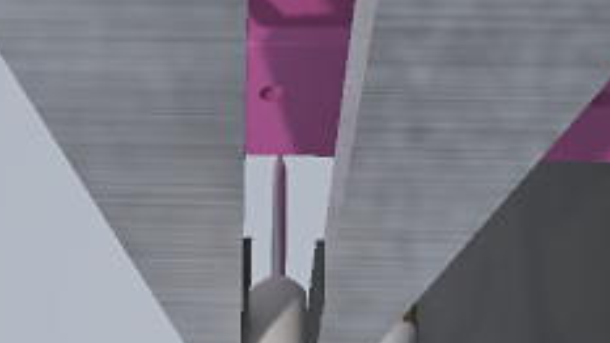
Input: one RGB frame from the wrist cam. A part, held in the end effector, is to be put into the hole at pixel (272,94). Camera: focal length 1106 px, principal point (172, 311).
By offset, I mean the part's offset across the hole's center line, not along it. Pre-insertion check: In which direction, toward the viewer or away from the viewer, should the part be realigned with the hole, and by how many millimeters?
Toward the viewer, 16.3 mm
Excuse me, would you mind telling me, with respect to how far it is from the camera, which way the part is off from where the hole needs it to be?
Too far from the camera
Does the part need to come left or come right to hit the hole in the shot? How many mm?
Left, 1.4 mm
